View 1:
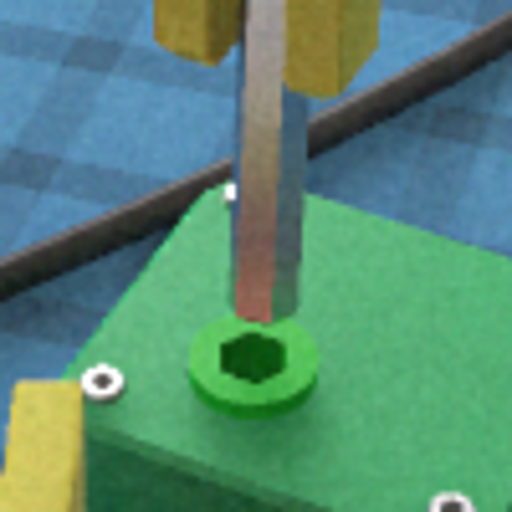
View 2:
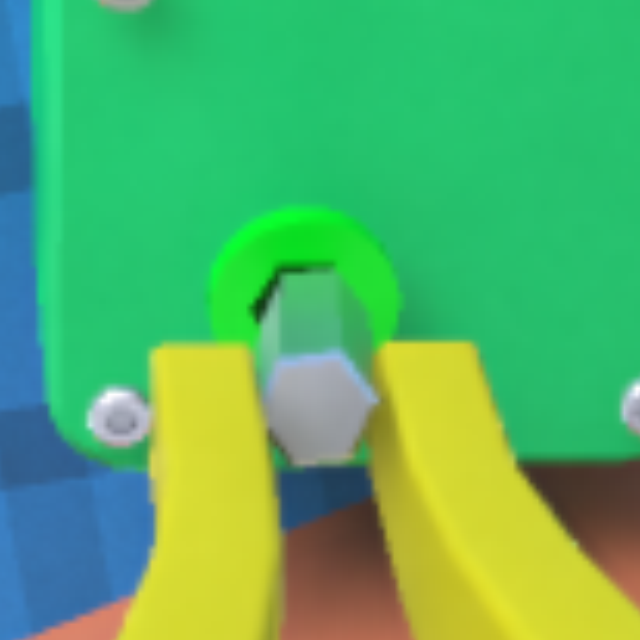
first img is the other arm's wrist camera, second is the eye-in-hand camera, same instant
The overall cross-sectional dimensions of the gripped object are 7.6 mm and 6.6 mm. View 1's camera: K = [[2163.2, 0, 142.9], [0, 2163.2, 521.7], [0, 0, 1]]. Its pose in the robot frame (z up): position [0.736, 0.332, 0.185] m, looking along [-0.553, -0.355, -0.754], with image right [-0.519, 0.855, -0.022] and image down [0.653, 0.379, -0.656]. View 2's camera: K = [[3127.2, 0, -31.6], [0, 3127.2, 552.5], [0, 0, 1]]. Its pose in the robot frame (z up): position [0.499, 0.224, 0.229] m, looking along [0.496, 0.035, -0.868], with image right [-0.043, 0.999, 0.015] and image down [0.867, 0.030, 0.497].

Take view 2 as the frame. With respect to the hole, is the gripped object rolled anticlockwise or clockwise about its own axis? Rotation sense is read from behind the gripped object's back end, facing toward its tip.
anticlockwise
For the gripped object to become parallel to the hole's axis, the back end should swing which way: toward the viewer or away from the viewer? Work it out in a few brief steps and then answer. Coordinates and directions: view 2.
If it were straight, the gripped object would be seen about 26° from end-on
It's seen about 9° from end-on
Its back end leans 26 - 9 = 17° toward the viewer, so its tip points away from the viewer
So: away
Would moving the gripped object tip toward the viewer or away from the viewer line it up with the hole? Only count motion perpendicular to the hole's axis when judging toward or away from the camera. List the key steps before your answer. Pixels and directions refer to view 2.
View 2: tip at [314, 316], hole at [304, 308]
View 1: tip at [262, 311], hole at [253, 357]
Let g be the gap along the axis, d the offset away from view 2's camera, and s the offset to the right in view 2
s ≈ 0.5 mm
In view 2 it looks 0.7 mm out along the axis: 0.44 g + 0.9 d = 0.7
In view 1 it looks 4.7 mm out along the axis: 0.71 g - 0.69 d - 0.12 s = 4.7
Solving: g = 5.1 mm, d = -1.7 mm
So: away
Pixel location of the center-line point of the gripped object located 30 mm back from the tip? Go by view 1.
[275, 28]
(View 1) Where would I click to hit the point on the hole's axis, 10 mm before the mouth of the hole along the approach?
[255, 286]
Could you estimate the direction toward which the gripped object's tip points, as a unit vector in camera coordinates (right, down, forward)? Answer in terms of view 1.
[-0.01, 0.86, 0.51]
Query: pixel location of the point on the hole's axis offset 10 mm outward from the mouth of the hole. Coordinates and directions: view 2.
[320, 370]
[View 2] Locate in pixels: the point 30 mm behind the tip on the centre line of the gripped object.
[316, 390]
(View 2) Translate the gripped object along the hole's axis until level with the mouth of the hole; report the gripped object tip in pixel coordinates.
[306, 286]
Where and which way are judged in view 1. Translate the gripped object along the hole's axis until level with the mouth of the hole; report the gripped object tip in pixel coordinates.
[261, 346]
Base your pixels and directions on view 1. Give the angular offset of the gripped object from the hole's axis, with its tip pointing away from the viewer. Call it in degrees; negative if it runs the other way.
-18
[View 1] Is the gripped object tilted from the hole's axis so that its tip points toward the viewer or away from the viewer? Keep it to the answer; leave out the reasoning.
toward
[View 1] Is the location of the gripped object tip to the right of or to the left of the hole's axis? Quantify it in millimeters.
right, 0.8 mm
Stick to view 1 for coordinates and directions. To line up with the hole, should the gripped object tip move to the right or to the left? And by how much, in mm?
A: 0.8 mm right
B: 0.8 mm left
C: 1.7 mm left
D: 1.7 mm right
B
